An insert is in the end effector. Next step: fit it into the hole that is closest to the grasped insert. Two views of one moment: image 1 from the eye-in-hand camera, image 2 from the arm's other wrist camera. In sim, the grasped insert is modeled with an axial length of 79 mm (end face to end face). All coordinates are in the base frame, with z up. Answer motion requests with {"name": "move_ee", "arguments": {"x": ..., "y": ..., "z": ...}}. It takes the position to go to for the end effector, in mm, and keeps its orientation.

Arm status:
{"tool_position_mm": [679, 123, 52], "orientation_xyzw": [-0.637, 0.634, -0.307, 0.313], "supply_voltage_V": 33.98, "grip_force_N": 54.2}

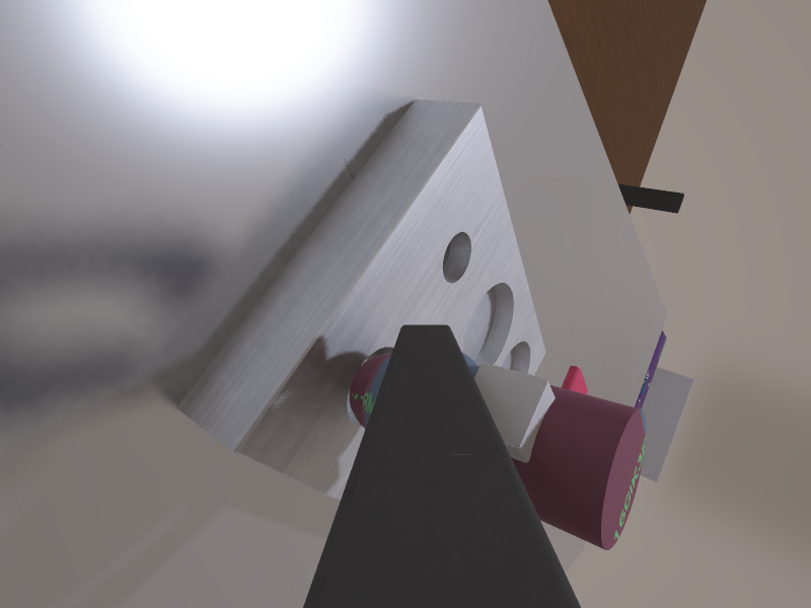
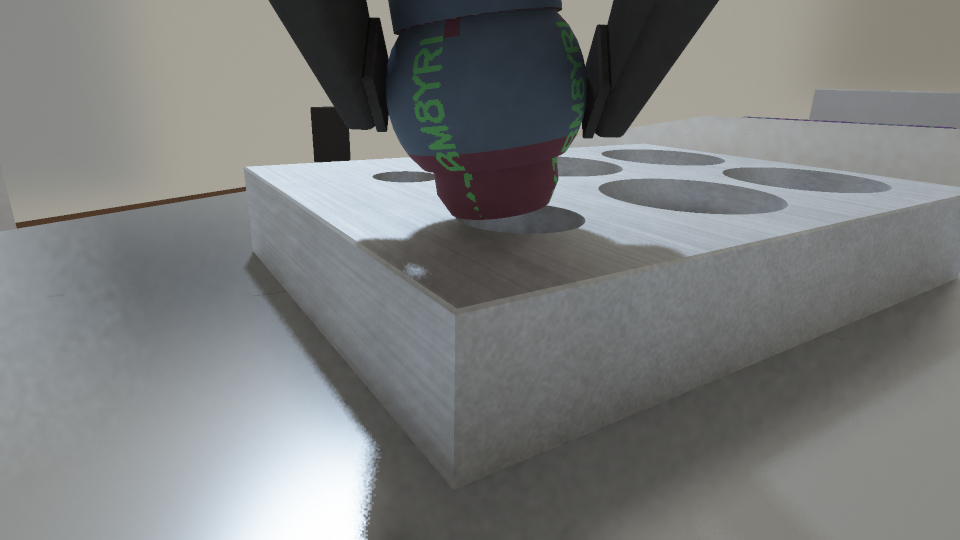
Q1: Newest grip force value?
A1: 54.2 N
